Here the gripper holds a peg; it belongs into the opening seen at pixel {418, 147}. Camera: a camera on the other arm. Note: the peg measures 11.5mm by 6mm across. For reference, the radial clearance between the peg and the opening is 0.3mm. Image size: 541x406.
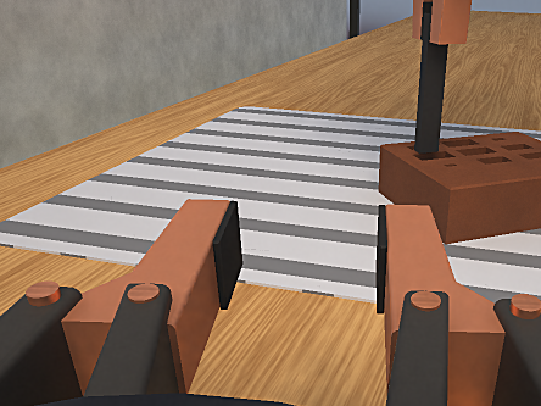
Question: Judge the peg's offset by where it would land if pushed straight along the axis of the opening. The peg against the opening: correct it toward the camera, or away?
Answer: away
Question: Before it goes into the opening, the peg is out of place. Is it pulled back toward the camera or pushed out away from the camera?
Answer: Pulled back
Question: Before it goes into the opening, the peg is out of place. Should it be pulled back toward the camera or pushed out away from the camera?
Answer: Pushed out
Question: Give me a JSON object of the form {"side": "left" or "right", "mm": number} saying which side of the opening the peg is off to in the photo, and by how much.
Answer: {"side": "right", "mm": 4}
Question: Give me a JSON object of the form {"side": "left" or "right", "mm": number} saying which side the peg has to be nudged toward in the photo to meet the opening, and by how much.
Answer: {"side": "left", "mm": 4}
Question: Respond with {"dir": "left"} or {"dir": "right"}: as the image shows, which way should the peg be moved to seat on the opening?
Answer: {"dir": "left"}
